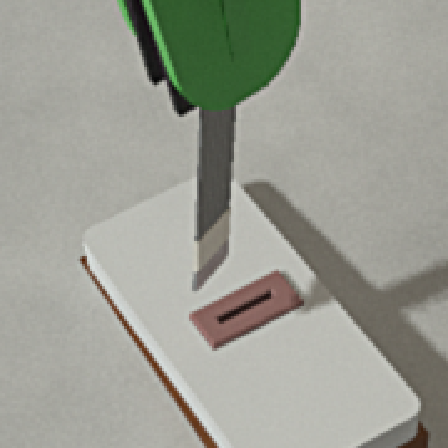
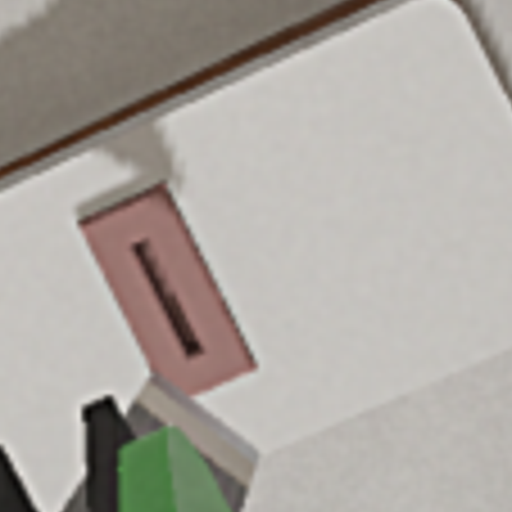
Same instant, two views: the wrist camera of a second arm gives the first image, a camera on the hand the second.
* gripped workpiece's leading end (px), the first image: (210, 273)
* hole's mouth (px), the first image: (245, 305)
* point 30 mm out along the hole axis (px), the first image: (236, 173)
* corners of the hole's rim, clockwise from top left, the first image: (216, 316), (270, 289), (275, 294), (220, 322)
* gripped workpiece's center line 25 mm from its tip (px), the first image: (216, 140)
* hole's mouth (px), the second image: (166, 297)
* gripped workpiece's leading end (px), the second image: (204, 414)
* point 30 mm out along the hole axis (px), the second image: (156, 428)
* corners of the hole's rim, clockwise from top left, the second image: (131, 245), (146, 238), (202, 350), (187, 357)
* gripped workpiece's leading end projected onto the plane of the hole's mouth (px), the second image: (204, 360)
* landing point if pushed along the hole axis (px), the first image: (215, 323)
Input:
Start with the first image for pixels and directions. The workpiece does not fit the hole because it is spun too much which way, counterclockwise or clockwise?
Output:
counterclockwise
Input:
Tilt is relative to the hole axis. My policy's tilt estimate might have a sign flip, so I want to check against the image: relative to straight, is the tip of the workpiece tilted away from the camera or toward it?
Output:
The tip is tilted toward the camera.
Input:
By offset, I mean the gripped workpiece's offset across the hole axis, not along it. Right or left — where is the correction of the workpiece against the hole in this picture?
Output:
Right
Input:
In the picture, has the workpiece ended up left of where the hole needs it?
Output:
Yes
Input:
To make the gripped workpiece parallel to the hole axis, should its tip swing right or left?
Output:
right
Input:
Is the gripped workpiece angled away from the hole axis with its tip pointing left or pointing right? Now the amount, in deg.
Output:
left, 7 degrees
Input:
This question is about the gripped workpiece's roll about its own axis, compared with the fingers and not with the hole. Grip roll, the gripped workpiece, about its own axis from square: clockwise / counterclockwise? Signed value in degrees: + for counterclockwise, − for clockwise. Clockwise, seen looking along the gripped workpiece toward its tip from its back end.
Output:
29
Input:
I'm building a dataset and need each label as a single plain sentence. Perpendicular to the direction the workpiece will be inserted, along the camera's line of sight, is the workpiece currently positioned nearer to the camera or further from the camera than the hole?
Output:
It is positioned nearer to the camera.
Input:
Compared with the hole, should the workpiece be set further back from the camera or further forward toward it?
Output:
Further back
